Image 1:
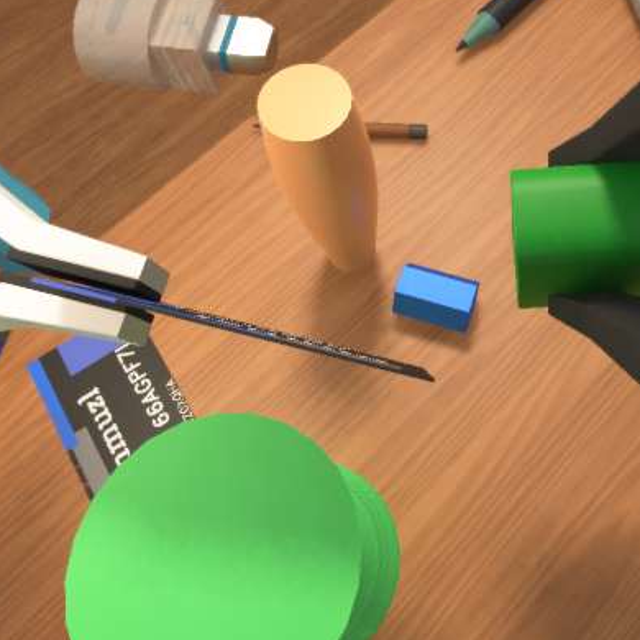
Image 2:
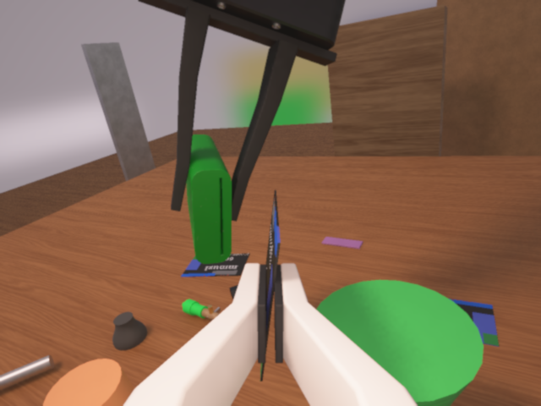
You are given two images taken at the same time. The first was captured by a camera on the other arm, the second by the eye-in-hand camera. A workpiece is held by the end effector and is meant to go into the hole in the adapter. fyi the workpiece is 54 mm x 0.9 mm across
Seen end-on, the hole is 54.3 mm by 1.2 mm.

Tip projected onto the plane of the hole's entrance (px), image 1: (522, 369)
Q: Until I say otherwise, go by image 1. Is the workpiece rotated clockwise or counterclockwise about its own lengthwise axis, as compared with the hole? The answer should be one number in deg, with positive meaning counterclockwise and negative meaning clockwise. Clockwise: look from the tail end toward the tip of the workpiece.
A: -5
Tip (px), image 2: (270, 234)
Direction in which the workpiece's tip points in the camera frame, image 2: [0.00, -0.24, 0.97]
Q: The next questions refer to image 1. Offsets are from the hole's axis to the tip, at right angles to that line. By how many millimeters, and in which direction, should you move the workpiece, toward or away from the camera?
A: 2.9 mm away from the camera
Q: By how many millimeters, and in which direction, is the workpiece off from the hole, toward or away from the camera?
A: 2.9 mm toward the camera
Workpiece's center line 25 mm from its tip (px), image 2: (269, 250)
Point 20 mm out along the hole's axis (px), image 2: (226, 234)
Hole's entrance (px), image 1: (516, 269)
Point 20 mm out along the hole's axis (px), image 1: (438, 274)
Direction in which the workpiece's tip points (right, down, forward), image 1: [0.97, 0.25, 0.05]
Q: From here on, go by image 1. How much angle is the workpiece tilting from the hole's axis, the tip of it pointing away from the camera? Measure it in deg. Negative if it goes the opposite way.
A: 10
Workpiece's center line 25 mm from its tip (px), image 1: (330, 349)
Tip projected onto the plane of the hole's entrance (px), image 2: (260, 216)
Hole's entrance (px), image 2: (221, 218)
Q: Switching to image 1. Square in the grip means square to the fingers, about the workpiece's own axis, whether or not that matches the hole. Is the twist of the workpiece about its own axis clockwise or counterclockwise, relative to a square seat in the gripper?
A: Clockwise
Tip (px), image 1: (428, 374)
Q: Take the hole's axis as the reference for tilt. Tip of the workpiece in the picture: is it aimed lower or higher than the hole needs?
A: lower
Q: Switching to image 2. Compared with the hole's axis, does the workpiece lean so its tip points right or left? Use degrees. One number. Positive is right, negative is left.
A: 11
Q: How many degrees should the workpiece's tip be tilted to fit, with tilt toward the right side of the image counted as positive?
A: -11°
